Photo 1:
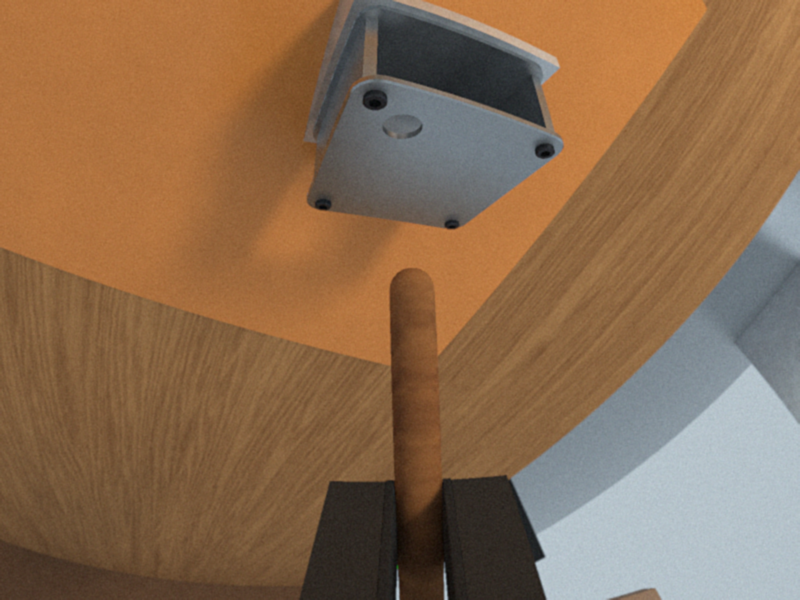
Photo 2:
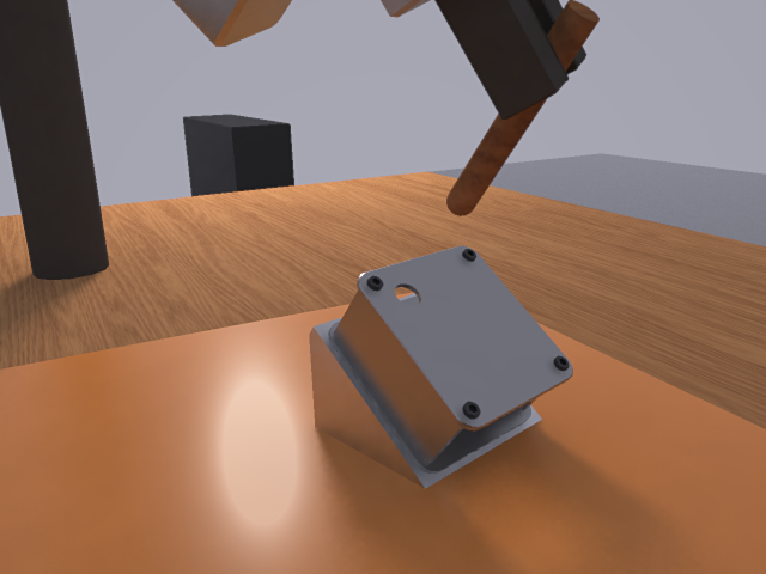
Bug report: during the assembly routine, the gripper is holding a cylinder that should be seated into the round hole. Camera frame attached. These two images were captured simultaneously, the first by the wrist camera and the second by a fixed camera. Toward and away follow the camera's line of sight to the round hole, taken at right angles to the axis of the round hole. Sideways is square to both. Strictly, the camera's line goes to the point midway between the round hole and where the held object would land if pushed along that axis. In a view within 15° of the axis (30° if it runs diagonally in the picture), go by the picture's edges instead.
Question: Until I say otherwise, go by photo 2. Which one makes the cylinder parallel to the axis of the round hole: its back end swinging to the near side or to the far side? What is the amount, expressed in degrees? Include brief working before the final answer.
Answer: Leading end at [454, 211]
50 mm back along its center line: [551, 61]
If it were straight, that would be at [550, 61]
The difference has a component of 0.3 px to the far side
At about 1.53 px/mm, that's 0.3 / 1.53 = 0.2 mm
Its back end leans asin(0.2 / 50) = 0° that way
Answer: 0°

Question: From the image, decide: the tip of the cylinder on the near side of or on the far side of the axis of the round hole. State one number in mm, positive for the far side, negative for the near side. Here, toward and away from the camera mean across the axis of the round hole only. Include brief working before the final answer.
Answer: Photo 2: leading end at [454, 211], round hole at [408, 294]
Photo 1: leading end at [411, 269], round hole at [402, 127]
Let g be the gap along the axis, d the offset away from photo 2's camera, and s the offset to the right in photo 2
s ≈ -1.9 mm
In photo 2 it looks 27.1 mm out along the axis: 0.75 g + 0.66 d = 27.1
In photo 1 it looks 0.9 mm across the axis (right is positive): 1.0 d + 0.08 s = 0.9
Solving: g = 35.2 mm, d = 1.1 mm
Answer: 1.1

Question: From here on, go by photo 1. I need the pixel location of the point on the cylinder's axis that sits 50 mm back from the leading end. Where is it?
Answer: [420, 540]

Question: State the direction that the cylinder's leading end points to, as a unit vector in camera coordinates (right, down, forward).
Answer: [-0.03, -0.97, 0.25]

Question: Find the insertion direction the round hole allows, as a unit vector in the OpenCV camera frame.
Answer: [-0.03, -0.97, 0.25]

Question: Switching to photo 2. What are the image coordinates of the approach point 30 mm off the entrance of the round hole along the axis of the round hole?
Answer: [450, 229]

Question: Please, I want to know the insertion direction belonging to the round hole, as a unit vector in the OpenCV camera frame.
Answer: [-0.39, 0.64, 0.66]

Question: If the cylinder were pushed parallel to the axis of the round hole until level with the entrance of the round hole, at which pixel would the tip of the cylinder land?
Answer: [404, 289]

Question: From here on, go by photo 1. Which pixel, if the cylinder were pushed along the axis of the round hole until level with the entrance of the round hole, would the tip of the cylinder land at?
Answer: [406, 121]
